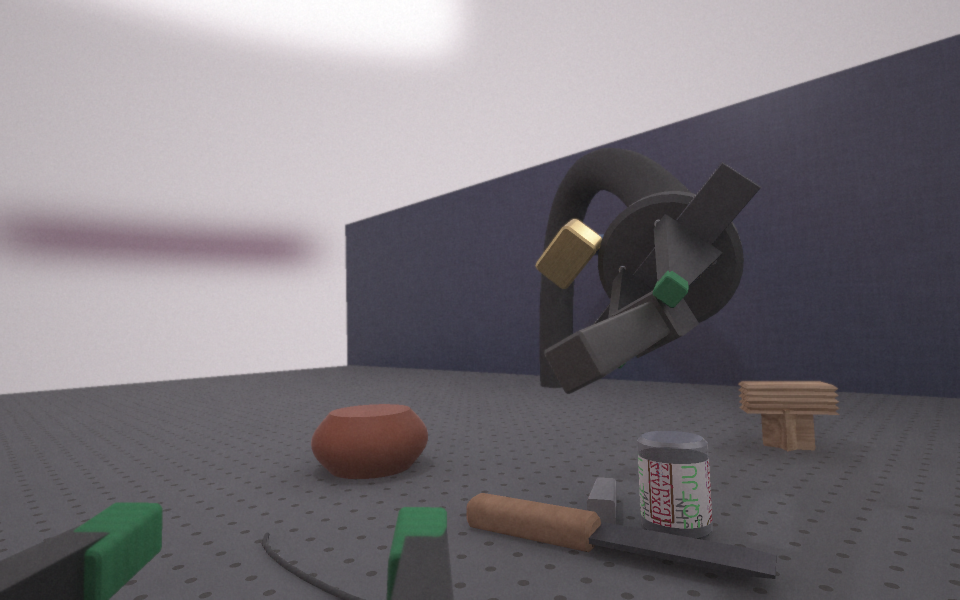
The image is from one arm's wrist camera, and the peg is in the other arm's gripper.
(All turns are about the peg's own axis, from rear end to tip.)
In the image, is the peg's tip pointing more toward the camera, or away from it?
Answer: toward

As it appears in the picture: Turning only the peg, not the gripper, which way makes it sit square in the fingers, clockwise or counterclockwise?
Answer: counterclockwise

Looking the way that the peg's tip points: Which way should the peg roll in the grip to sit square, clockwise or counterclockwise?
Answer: clockwise

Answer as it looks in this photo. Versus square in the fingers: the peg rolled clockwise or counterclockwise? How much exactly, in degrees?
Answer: clockwise, 20°

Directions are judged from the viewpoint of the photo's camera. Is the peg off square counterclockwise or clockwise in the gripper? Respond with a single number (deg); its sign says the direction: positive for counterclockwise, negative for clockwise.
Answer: -20
